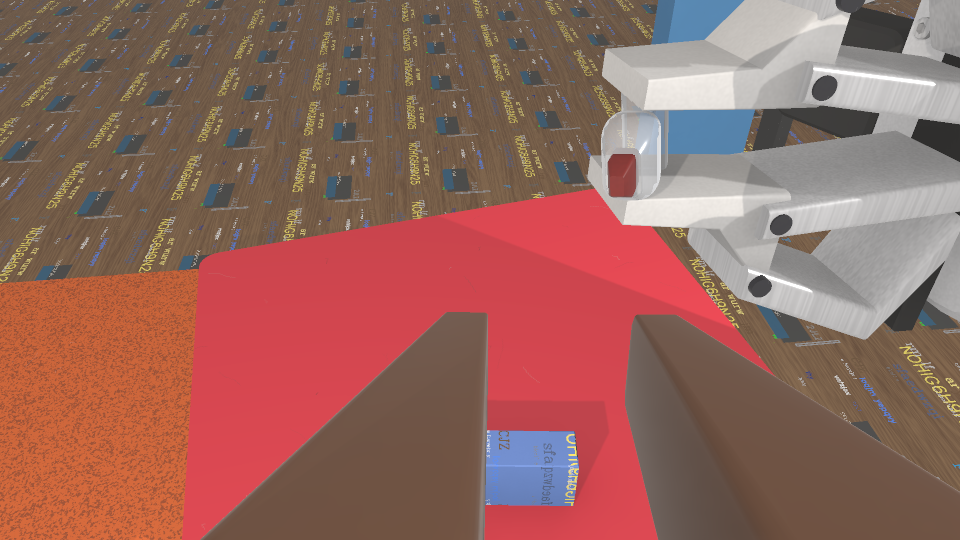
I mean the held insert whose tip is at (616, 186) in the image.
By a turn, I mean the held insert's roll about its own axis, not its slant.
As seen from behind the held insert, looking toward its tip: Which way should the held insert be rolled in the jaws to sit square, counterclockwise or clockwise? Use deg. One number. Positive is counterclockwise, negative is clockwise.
10
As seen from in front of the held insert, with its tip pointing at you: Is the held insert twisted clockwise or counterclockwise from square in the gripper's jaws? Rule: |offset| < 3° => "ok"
counterclockwise
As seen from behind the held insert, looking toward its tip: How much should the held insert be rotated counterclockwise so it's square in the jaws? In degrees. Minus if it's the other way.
10
